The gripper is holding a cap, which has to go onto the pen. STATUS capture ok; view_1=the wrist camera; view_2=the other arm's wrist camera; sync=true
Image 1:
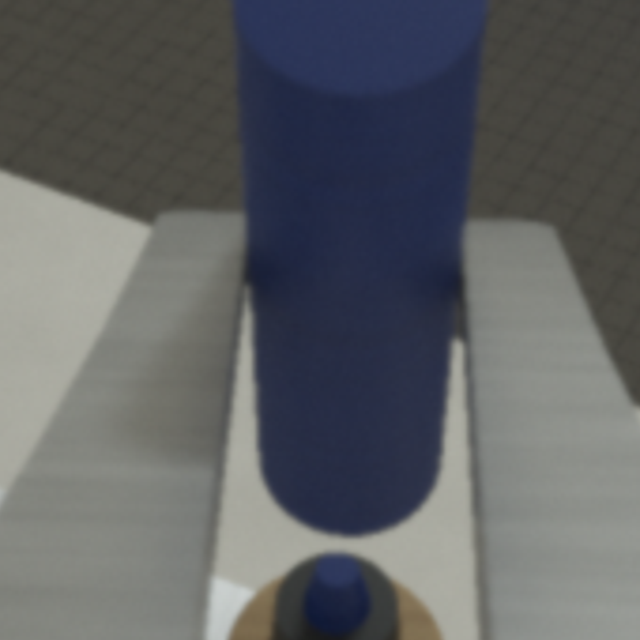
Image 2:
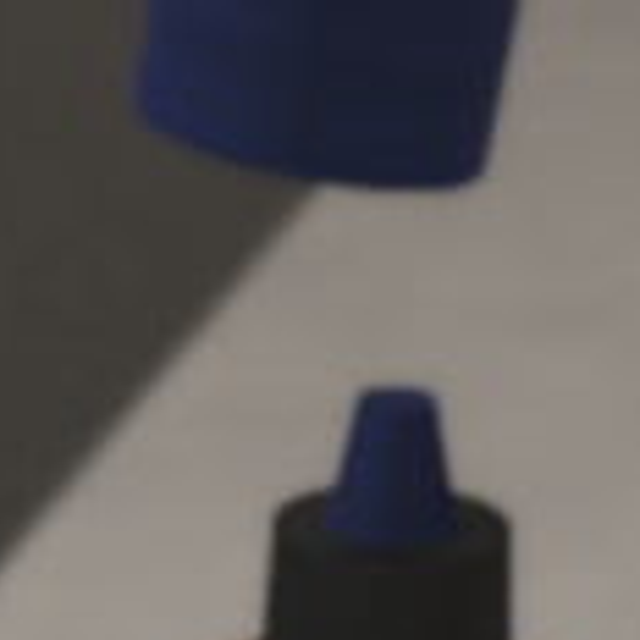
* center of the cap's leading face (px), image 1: (349, 454)
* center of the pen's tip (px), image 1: (337, 568)
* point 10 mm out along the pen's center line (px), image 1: (339, 494)
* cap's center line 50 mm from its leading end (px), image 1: (358, 60)
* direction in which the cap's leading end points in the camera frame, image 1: [0.01, 0.50, 0.87]
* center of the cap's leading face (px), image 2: (309, 142)
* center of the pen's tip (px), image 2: (397, 398)
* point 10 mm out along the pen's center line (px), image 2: (407, 140)
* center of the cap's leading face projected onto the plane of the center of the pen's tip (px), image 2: (302, 396)
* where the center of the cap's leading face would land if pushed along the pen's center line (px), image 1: (347, 528)
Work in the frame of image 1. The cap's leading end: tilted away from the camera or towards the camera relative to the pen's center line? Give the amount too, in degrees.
away, 9°
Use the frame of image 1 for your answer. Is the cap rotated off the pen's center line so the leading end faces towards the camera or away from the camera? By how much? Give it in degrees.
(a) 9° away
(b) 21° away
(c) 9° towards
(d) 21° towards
a
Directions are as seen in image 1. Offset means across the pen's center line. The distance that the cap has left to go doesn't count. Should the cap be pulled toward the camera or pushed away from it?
pulled
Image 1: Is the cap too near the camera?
No
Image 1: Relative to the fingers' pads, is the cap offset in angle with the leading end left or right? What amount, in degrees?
0°
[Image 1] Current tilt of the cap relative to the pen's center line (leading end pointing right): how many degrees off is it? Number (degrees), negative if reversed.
0
